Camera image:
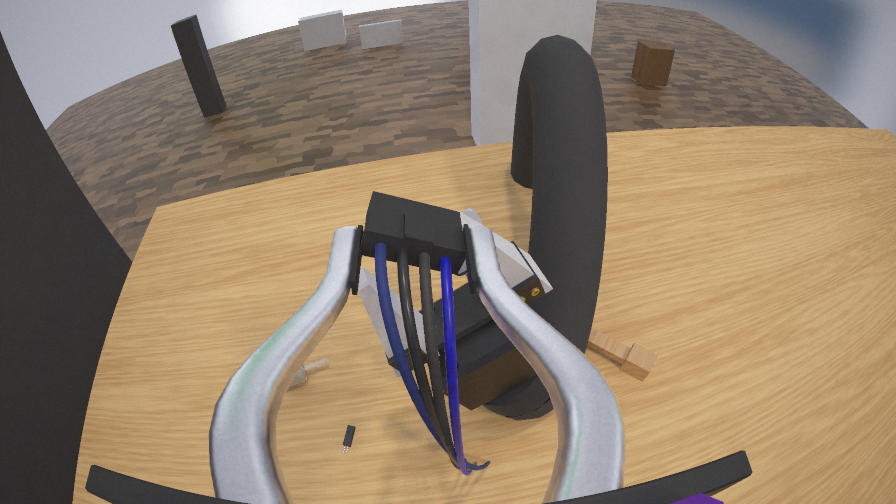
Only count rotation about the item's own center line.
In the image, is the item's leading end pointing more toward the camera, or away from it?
Away

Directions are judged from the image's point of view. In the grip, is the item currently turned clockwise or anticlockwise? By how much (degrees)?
17 deg clockwise
